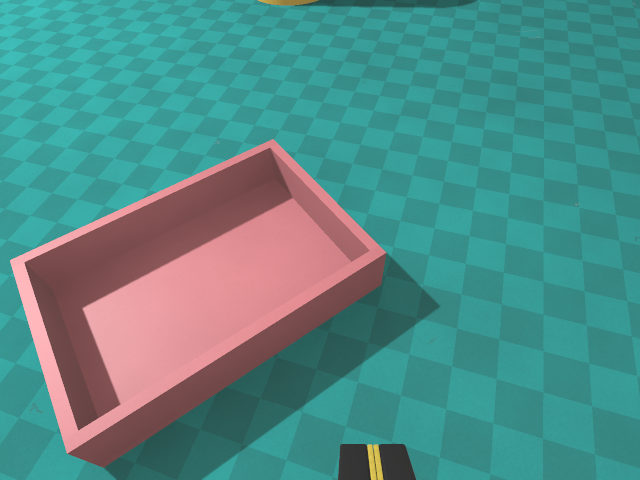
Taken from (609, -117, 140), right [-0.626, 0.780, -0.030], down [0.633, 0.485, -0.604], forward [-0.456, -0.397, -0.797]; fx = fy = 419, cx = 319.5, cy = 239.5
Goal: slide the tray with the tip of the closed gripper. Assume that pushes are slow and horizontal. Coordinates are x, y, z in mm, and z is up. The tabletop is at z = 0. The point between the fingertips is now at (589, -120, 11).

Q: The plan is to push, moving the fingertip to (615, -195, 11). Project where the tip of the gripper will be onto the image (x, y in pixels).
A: (127, 381)

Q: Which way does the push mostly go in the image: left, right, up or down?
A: left

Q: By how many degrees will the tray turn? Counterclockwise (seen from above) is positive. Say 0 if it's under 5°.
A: -22

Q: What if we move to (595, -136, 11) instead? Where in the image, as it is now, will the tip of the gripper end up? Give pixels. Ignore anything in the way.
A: (312, 456)
